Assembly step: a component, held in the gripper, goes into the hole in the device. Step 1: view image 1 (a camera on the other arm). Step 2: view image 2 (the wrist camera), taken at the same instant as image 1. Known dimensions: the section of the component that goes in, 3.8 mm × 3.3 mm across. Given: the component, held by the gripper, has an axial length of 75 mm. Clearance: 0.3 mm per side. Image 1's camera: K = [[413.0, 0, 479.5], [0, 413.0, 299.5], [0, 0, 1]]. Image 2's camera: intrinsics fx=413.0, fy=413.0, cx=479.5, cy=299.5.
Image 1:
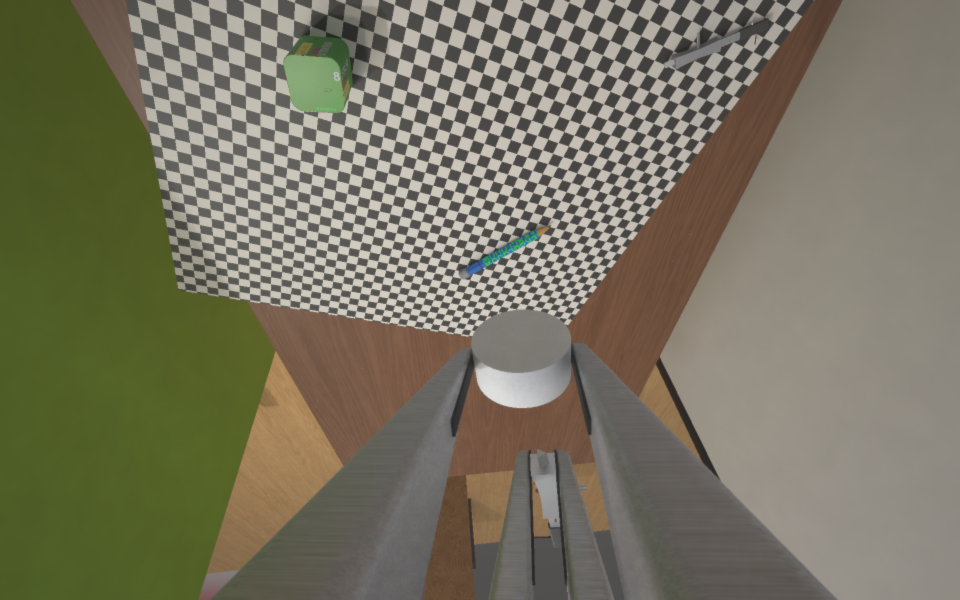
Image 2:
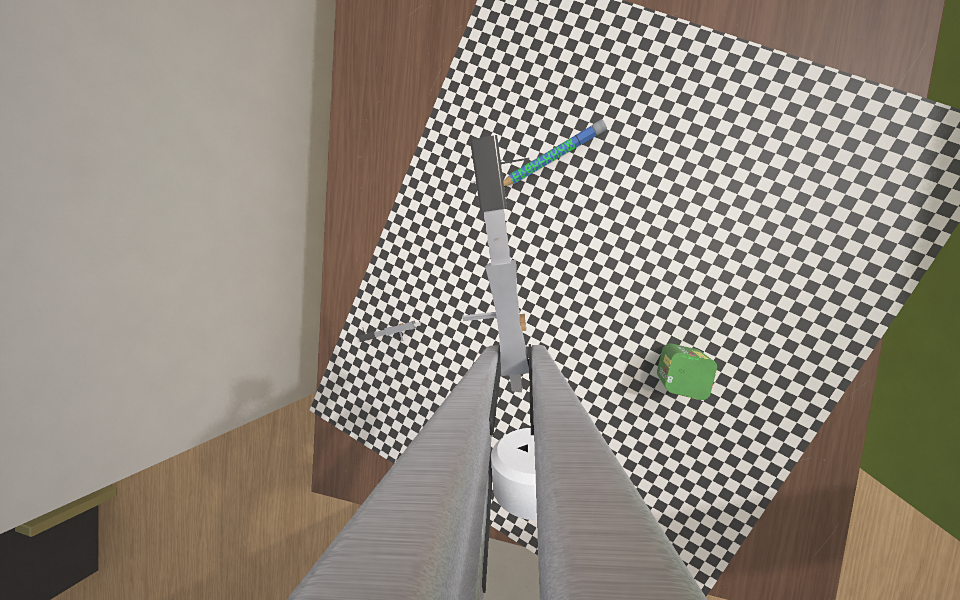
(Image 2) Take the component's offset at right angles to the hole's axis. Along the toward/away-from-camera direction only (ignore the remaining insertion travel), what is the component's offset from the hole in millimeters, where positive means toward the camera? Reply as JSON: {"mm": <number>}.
{"mm": 9}

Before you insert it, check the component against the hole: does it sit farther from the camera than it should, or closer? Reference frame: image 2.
Closer

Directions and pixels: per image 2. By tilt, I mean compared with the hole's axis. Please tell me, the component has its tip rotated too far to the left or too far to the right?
Too far to the right.

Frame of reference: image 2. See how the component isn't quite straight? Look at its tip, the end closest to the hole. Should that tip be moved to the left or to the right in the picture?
Left

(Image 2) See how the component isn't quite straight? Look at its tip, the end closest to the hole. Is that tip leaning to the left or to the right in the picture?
Right

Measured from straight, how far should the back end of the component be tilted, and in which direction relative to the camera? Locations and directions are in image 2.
5°, toward the camera

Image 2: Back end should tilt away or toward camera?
toward

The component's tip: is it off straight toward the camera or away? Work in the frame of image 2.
Toward, by 5°.

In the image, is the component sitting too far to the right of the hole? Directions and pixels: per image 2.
No

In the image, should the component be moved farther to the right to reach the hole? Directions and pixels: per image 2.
Yes

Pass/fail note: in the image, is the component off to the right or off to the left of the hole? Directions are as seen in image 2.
Off to the left
